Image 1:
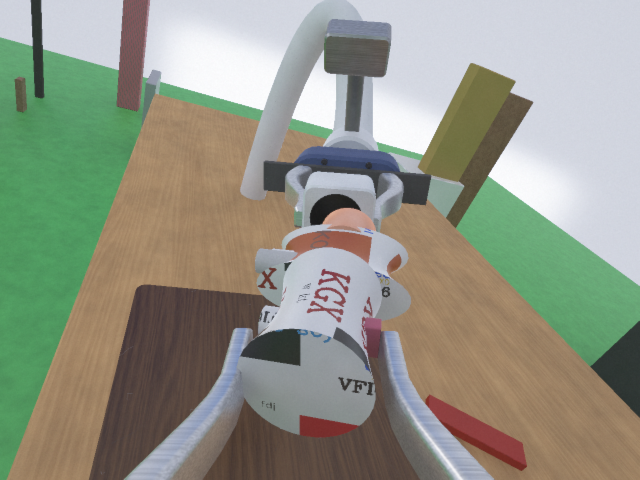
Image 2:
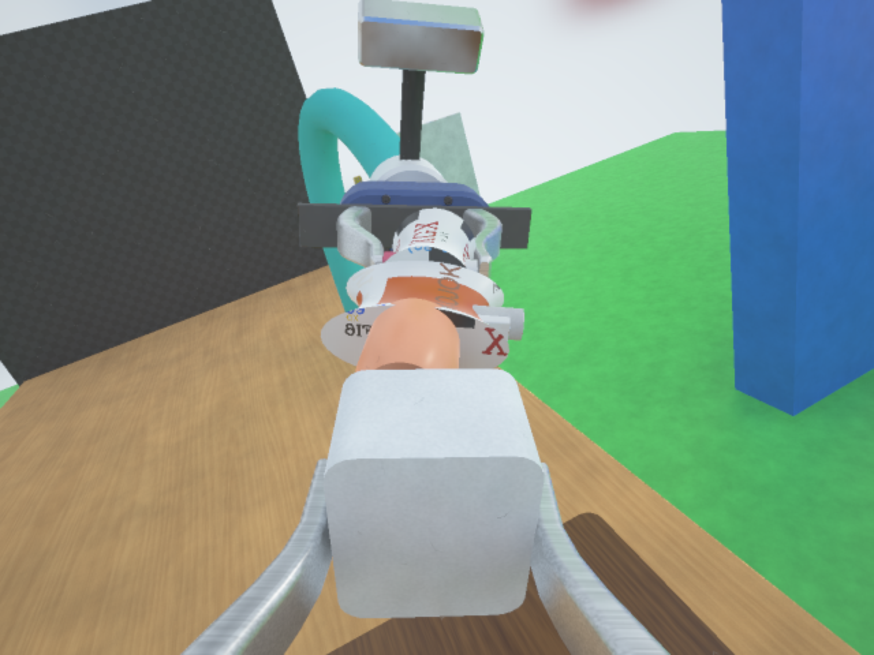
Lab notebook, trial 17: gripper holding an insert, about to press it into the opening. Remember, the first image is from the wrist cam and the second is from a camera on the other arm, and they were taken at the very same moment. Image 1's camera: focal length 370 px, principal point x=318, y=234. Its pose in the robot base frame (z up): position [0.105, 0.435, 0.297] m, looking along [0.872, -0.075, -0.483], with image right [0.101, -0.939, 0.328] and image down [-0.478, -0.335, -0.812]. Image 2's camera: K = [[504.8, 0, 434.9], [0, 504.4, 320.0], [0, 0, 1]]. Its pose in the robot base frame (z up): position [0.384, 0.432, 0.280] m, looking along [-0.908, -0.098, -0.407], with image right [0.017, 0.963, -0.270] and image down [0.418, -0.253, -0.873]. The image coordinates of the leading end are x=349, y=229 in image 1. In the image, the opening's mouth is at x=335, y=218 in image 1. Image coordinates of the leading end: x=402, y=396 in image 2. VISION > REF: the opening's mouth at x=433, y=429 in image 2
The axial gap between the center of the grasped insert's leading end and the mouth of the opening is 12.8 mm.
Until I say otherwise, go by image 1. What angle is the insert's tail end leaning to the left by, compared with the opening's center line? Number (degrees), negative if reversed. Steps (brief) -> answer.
Leading end at x=349, y=229
50 mm back along its center line: x=335, y=278
If it were straight, that would be at x=349, y=280
The difference has a component of 14.2 px to the left
At about 2.55 px/mm, that's 14.2 / 2.55 = 5.6 mm
Its tail end leans asin(5.6 / 50) = 6° that way, so its leading end points to the right
Final answer: 6
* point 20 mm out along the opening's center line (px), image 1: x=334, y=234
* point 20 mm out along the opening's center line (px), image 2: x=431, y=380
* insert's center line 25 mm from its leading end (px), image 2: x=413, y=345
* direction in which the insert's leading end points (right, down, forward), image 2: [-0.07, 0.48, -0.87]
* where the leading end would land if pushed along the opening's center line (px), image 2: x=401, y=429
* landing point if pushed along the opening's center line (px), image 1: x=349, y=219

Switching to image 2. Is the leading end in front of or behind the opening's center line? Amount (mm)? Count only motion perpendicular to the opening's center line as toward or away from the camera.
0.2 mm in front
